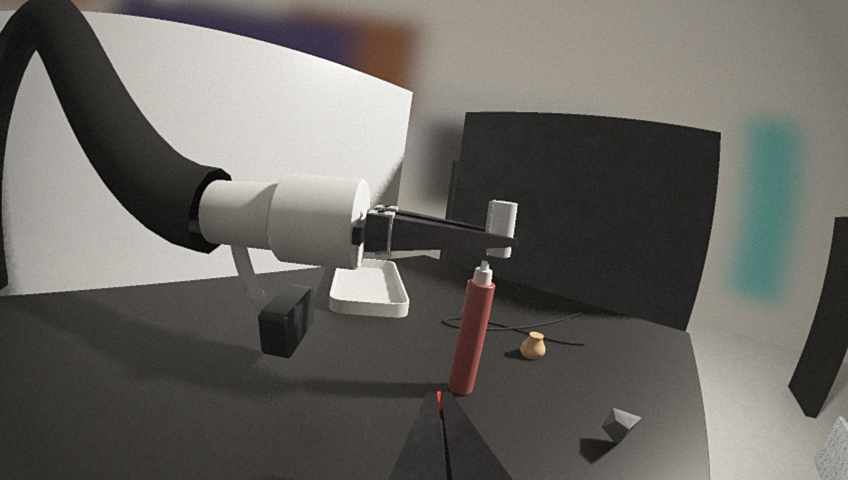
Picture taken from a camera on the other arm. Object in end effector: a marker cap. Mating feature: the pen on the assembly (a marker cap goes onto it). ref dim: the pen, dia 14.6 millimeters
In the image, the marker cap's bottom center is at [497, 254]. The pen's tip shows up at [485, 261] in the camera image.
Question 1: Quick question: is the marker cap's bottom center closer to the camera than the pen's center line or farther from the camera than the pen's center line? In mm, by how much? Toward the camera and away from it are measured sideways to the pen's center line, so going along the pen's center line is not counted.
Hard to tell from this view: probably between 17.0 mm closer and 1.0 mm closer. I'd look again from closer, or from another side.

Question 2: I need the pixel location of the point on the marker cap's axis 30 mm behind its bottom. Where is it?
[503, 215]

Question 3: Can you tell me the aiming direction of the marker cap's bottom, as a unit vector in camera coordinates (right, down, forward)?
[-0.10, 0.98, 0.19]

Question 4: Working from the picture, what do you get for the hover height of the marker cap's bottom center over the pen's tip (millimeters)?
7.2 mm

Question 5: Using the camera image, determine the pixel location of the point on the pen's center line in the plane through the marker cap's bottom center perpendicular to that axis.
[486, 252]

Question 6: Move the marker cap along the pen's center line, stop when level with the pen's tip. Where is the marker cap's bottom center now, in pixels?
[496, 263]
